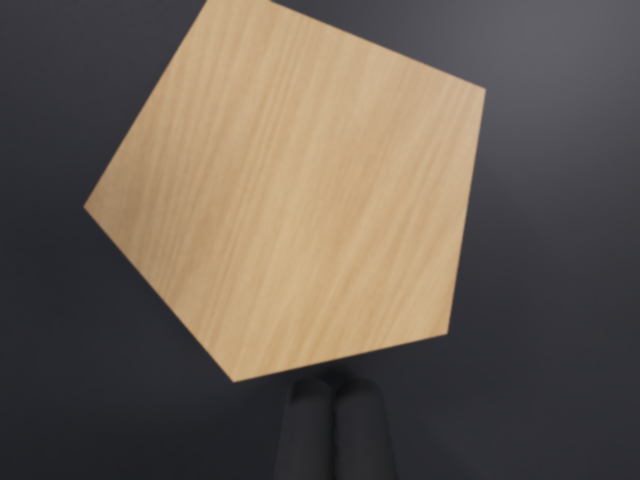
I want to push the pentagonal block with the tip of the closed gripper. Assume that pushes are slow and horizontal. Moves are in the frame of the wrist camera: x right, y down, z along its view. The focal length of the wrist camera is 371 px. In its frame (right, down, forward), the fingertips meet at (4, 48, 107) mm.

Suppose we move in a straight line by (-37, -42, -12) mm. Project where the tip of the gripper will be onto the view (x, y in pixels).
(193, 266)

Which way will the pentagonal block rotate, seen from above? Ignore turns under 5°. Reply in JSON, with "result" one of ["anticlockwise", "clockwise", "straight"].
{"result": "clockwise"}

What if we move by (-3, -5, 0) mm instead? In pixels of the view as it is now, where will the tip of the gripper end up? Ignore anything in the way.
(323, 388)
